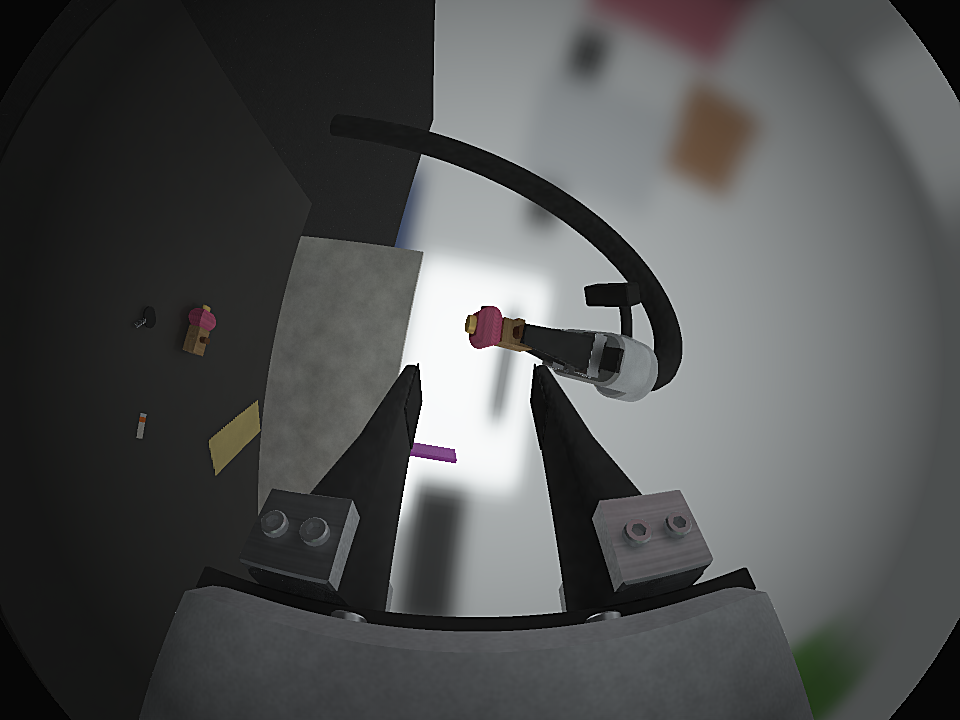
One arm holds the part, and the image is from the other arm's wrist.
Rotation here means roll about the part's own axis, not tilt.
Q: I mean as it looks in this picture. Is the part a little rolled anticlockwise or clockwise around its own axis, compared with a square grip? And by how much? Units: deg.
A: 12° anticlockwise
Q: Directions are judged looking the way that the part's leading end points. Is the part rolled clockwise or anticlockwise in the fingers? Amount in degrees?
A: 12° clockwise
